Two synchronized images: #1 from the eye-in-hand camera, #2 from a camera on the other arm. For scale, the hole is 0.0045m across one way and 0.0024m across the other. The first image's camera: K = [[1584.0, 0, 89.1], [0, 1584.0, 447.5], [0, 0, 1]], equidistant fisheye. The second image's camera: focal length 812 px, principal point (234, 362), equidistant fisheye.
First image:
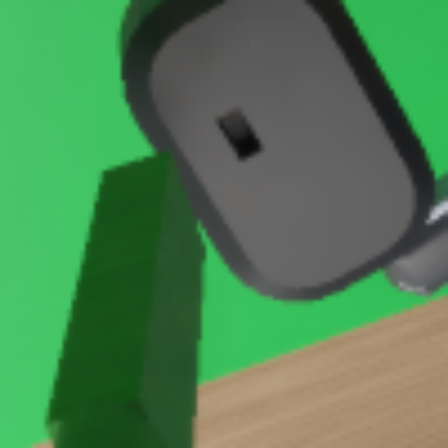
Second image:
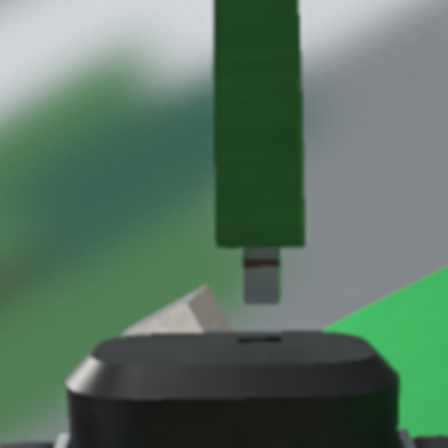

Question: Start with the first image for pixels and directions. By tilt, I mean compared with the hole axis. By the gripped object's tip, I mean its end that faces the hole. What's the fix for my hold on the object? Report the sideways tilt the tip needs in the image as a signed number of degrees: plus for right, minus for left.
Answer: -6°

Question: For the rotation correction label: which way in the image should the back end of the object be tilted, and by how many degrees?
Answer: Right, 6°

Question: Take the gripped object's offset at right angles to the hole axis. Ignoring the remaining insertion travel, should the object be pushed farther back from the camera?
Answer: No.

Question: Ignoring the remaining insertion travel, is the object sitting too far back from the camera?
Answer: Yes.

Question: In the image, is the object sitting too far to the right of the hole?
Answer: No

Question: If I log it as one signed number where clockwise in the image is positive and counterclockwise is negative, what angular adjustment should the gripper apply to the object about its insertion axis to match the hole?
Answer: -12°

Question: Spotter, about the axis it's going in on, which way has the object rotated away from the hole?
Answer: Clockwise

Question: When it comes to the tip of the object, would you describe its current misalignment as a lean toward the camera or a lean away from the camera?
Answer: Toward

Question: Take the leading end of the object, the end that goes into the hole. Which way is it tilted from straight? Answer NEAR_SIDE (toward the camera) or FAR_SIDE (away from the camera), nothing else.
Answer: NEAR_SIDE
